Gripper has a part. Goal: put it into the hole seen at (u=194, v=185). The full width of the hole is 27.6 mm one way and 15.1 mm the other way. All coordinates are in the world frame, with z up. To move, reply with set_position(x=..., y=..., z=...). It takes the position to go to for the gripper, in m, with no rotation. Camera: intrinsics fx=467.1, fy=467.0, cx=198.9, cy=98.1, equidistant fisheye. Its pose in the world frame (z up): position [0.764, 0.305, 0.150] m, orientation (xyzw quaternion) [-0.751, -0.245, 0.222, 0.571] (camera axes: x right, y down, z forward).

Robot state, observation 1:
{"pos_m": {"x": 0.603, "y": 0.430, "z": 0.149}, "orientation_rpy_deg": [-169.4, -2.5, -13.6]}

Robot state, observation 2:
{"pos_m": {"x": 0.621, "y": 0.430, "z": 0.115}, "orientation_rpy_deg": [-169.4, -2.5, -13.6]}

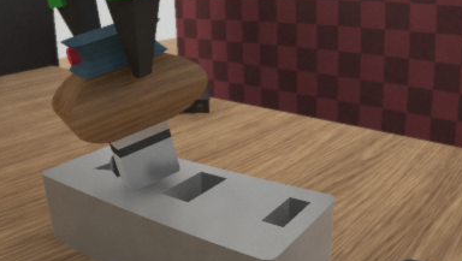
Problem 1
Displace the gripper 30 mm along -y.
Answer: set_position(x=0.621, y=0.400, z=0.115)
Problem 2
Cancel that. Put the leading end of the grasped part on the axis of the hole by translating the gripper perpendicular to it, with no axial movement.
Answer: set_position(x=0.639, y=0.438, z=0.115)
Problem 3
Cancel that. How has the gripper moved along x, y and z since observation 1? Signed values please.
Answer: {"x": 0.018, "y": 0.000, "z": -0.034}
